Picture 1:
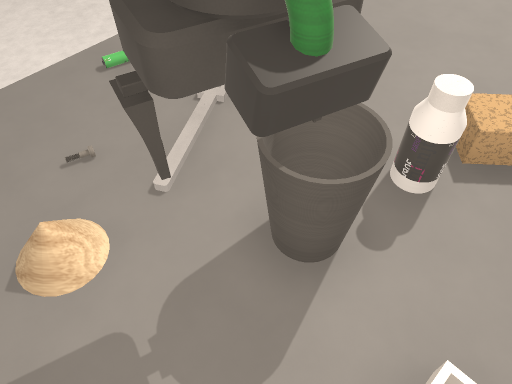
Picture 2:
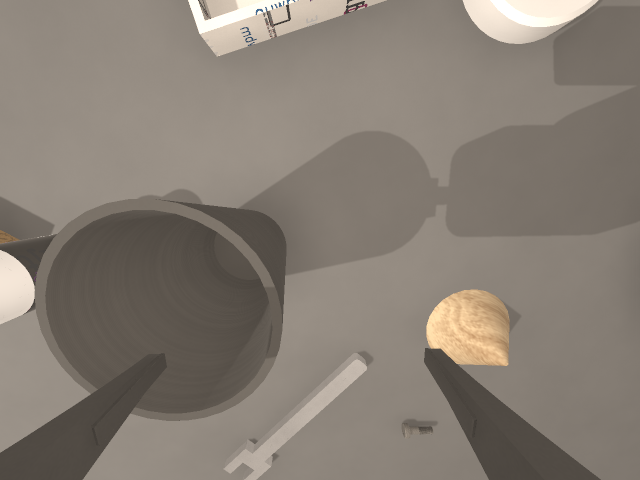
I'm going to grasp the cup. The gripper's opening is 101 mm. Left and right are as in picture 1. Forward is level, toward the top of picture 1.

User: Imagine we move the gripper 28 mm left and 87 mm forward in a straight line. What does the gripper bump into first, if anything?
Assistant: The cup
